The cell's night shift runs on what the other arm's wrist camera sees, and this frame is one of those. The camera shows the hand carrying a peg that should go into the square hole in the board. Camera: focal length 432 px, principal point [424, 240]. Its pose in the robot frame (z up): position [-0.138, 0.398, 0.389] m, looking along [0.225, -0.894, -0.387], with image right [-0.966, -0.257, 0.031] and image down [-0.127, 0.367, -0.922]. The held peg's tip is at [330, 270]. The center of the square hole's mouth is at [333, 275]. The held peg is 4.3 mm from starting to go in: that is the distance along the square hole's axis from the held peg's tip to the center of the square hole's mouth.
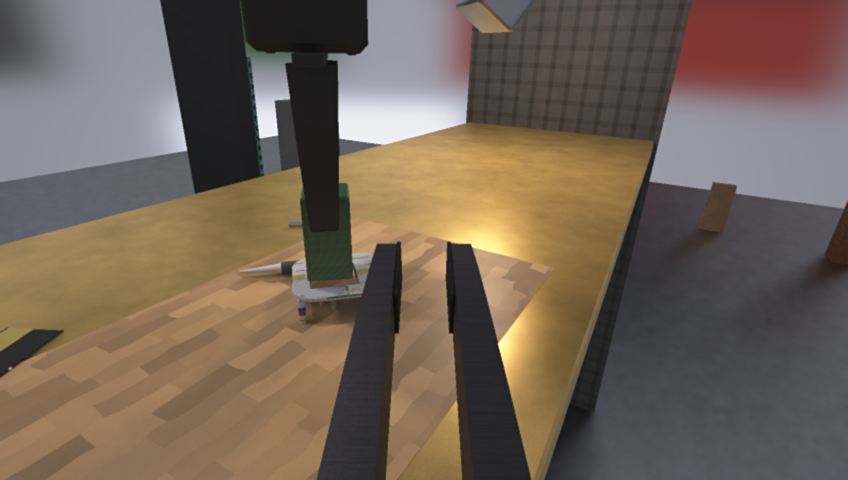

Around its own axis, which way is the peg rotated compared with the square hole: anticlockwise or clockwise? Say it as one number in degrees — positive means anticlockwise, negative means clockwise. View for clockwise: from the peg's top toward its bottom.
-5

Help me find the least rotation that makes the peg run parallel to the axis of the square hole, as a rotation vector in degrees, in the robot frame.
[2, 0, 0]

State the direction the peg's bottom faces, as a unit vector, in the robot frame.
[0.00, -0.03, -1.00]

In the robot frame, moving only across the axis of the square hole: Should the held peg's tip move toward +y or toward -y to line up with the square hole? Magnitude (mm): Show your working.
Move to the right ≈ 1.4 mm, along [-0.89, -0.46, 0.00]
Move away from the viewer ≈ 0.0 mm, along [0.46, -0.89, 0.00]
y: 1.4 × -0.46 + 0.0 × -0.89 = -0.6 mm
Answer: -y, 0.6 mm

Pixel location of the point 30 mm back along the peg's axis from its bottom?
[328, 233]

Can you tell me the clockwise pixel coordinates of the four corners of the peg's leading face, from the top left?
[311, 262], [350, 260], [351, 278], [309, 281]

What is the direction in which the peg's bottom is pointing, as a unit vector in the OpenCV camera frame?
[-0.03, 0.91, 0.41]

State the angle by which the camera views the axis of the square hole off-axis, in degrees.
63 deg

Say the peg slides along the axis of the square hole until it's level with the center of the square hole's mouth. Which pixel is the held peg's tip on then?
[331, 275]
